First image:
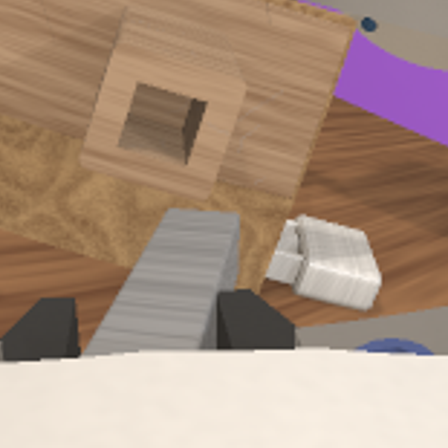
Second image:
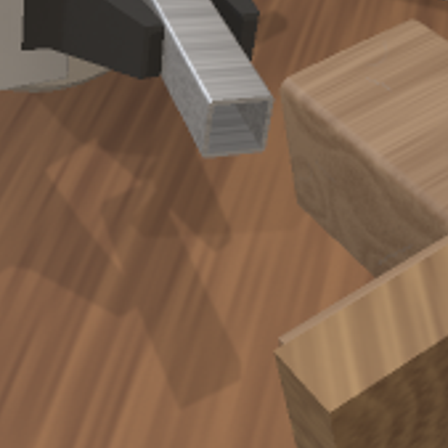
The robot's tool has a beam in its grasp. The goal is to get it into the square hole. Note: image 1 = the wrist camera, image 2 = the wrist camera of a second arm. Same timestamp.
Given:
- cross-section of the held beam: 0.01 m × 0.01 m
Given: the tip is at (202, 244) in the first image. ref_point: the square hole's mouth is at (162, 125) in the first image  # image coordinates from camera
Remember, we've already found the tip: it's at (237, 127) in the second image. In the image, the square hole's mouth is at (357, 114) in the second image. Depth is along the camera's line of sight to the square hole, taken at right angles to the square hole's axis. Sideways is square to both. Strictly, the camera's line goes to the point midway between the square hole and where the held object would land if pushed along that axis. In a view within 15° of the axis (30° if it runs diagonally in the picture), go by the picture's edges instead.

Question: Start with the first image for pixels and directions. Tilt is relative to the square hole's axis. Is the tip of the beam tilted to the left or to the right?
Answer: The tip is tilted to the right.
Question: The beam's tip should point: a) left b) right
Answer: a
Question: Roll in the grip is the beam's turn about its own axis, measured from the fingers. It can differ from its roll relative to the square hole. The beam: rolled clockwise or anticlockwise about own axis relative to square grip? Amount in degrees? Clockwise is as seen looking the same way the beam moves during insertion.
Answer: 4° clockwise
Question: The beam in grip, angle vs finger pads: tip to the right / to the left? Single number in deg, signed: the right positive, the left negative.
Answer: 13
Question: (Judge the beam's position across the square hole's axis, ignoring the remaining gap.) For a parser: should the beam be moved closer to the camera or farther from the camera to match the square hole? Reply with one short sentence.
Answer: It should be moved closer to the camera.
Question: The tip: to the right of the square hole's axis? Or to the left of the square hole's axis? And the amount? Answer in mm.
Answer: 4.4 mm right
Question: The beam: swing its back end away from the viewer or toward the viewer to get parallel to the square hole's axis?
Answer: away
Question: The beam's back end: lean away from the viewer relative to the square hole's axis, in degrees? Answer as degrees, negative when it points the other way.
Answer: -5
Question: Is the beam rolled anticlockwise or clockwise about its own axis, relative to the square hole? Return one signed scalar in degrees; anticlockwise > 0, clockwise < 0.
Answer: 17
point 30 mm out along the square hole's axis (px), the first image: (163, 199)
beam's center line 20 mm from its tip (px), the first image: (176, 306)
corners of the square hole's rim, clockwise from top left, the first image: (137, 81), (208, 102), (185, 167), (116, 147)
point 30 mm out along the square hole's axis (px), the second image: (239, 20)
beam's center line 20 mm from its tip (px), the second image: (197, 57)
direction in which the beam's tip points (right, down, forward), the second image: [0.46, 0.65, -0.61]
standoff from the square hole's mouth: 19.0 mm
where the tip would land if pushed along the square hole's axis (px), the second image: (311, 195)
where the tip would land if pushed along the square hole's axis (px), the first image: (195, 192)
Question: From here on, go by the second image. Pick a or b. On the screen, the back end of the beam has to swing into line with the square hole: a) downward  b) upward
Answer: a
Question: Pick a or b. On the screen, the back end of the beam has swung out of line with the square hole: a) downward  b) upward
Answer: b
